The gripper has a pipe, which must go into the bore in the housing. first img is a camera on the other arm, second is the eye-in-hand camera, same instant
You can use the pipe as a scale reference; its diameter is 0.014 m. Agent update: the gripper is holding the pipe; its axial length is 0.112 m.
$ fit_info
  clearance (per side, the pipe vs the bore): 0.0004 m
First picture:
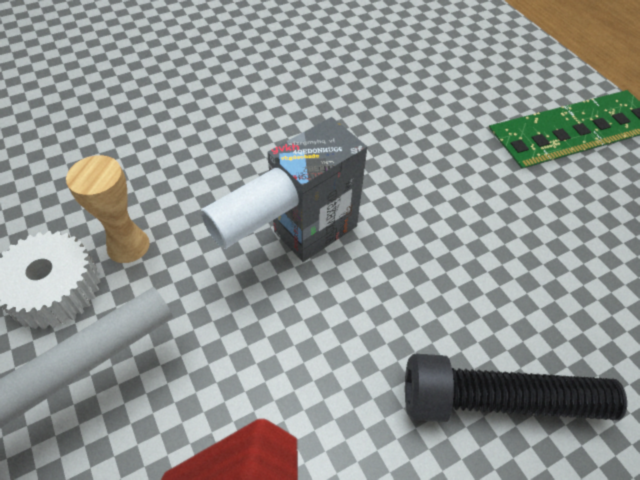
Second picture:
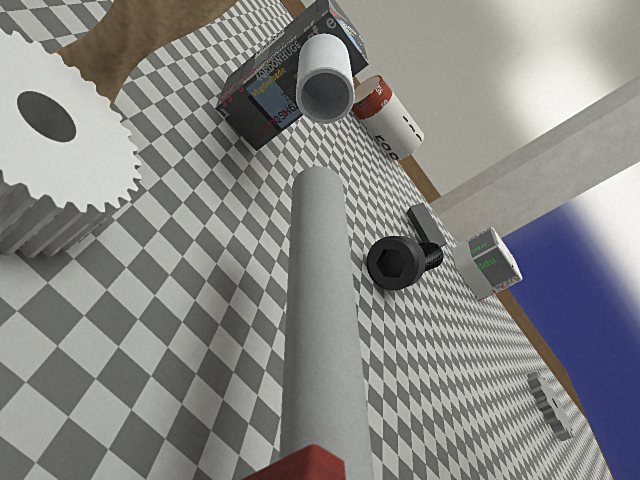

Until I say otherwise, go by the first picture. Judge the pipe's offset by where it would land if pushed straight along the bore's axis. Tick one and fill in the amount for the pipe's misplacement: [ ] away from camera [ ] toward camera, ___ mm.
Away from camera, 4 mm

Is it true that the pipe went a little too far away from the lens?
Yes

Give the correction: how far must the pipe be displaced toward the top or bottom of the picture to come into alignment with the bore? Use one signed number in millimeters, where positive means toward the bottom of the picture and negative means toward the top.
-14 mm
